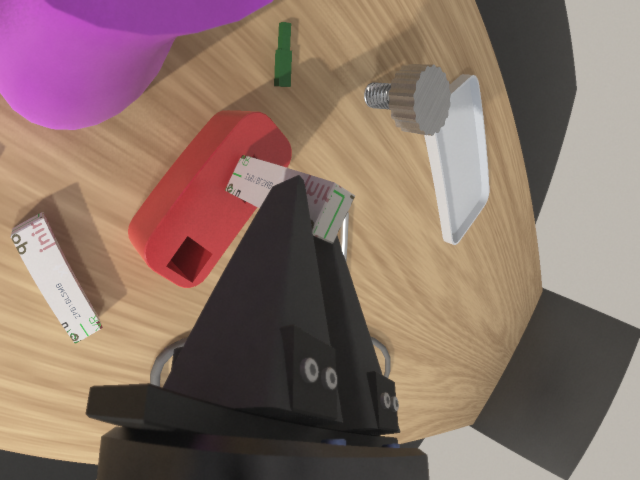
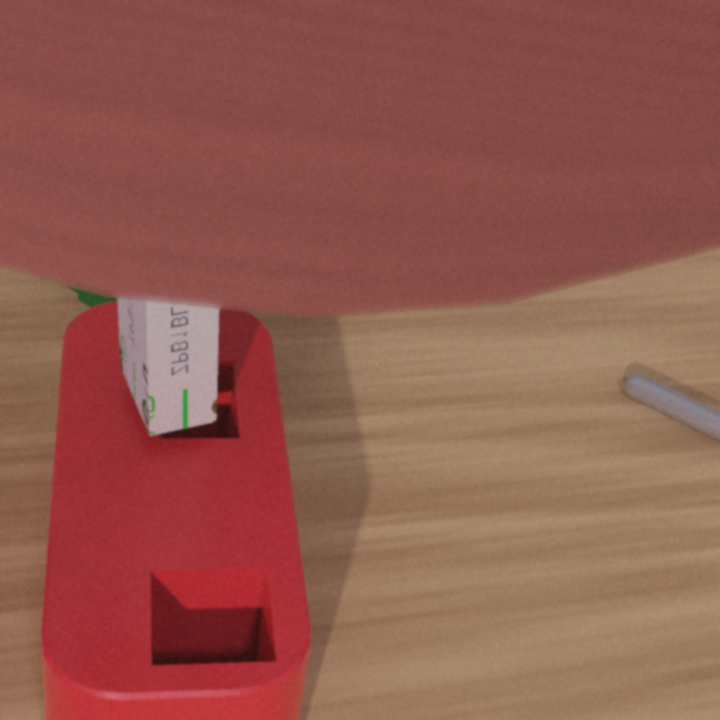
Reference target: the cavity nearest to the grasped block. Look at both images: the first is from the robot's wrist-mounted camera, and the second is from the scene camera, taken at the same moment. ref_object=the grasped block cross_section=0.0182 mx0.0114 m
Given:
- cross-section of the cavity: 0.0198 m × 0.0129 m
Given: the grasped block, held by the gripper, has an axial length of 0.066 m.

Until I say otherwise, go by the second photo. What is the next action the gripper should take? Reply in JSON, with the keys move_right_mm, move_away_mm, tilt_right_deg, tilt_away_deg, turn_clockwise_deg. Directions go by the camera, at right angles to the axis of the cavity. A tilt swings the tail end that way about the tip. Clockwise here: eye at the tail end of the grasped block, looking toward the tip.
{"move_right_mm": 5.4, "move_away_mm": 2.8, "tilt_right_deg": 2, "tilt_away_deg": 2, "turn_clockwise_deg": 15}

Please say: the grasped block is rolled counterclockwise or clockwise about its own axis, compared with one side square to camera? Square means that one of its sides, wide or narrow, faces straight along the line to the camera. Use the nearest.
Counterclockwise

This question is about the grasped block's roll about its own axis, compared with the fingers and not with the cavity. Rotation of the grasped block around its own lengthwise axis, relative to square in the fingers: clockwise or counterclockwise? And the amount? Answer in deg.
Counterclockwise, 15°

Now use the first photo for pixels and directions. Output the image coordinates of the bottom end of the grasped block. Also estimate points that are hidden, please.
(242, 177)

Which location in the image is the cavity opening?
(249, 179)

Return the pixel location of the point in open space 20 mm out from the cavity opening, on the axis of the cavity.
(273, 187)

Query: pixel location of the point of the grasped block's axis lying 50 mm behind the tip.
(305, 202)

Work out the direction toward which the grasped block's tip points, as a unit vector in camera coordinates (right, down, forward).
[-0.62, -0.32, 0.71]

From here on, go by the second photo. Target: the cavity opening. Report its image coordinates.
(199, 398)

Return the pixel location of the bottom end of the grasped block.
(167, 395)

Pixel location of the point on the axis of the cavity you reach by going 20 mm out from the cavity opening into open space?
(204, 304)

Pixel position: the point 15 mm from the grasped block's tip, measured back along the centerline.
(166, 327)

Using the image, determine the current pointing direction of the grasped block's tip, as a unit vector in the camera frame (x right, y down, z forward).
[-0.09, 0.76, 0.65]

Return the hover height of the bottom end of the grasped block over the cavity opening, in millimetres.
3 mm

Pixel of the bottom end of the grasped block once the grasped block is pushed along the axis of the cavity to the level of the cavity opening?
(166, 407)

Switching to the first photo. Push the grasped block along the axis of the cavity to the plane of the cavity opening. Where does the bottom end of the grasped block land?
(239, 176)
